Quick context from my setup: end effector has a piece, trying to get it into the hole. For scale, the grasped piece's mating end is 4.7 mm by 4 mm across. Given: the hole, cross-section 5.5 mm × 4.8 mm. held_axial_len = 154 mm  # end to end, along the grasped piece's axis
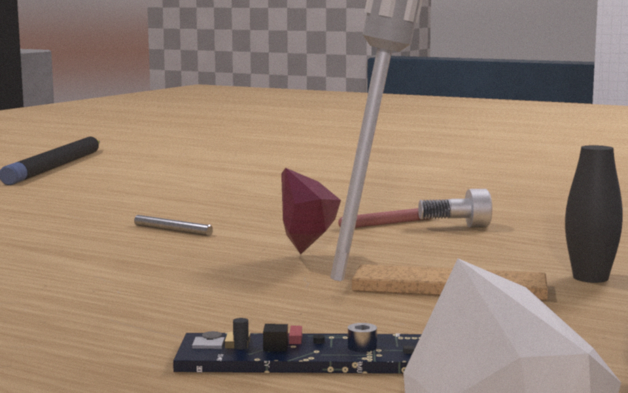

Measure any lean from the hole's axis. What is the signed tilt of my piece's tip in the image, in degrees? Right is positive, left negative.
-11°
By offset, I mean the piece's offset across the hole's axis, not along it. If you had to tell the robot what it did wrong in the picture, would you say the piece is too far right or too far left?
I'd say it's too far left.
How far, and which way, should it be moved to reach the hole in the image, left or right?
8.3 mm right
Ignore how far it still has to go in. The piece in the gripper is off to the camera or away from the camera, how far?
Away from the camera, 17.1 mm.
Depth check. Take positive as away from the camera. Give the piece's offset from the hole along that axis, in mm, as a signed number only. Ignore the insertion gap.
+17.1
